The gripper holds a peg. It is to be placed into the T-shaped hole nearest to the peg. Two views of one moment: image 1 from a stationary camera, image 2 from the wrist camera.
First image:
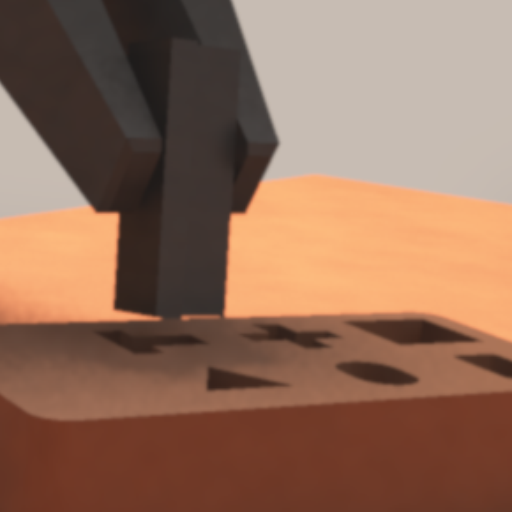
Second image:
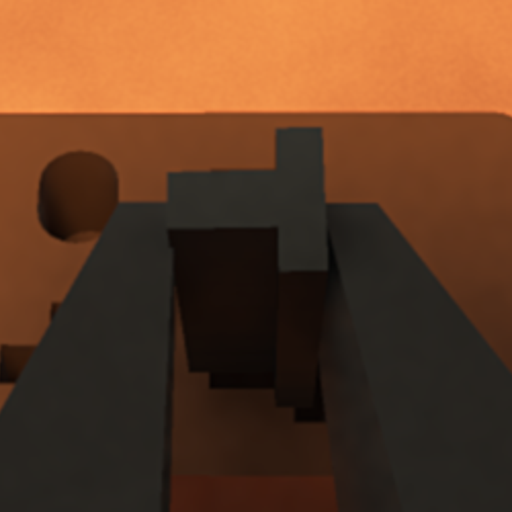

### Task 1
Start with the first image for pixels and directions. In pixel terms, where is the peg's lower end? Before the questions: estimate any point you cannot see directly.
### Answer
(175, 315)

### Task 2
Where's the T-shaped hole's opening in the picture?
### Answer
(157, 340)

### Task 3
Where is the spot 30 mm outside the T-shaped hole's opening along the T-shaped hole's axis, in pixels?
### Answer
(175, 133)

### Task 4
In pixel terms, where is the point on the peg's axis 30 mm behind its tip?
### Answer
(187, 107)

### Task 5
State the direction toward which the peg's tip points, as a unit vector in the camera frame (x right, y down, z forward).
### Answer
[-0.06, 1.00, 0.03]

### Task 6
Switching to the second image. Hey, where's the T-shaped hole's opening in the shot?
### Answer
(271, 365)

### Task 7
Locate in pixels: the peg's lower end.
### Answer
(249, 349)

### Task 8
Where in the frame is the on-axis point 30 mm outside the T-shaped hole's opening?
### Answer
(285, 222)

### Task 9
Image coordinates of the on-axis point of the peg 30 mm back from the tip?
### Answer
(246, 240)

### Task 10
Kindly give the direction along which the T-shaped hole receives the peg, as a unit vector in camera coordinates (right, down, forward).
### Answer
[0.03, 0.51, 0.86]

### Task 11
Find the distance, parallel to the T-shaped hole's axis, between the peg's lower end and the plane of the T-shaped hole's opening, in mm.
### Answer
3.8 mm

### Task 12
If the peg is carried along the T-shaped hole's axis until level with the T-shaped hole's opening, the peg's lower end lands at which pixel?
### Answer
(248, 364)

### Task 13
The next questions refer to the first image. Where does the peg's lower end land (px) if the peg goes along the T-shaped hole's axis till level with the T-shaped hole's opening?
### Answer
(173, 340)

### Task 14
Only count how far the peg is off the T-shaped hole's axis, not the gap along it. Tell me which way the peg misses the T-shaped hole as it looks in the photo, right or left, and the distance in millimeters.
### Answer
Right, 2.3 millimeters

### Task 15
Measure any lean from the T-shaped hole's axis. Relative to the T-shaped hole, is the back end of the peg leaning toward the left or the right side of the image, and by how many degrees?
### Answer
Toward the left side, 2 degrees

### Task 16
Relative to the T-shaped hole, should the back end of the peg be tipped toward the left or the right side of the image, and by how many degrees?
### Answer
Toward the right side, 2 degrees

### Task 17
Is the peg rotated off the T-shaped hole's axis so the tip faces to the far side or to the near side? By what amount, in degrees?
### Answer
Near side, 8°

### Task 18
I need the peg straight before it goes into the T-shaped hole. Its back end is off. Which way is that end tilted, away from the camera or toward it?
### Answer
Away from the camera.

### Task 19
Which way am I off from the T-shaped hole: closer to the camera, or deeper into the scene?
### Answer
Deeper into the scene.

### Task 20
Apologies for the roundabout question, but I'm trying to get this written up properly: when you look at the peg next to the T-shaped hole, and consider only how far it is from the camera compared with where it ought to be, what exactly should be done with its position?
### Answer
Move it closer to the camera

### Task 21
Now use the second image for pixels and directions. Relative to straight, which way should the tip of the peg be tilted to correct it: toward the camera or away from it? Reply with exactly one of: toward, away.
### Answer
toward

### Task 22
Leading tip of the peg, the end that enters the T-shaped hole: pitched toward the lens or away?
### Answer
Away

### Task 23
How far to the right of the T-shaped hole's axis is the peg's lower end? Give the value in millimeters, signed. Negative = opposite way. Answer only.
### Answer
-2.6

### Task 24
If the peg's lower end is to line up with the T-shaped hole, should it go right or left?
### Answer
Right
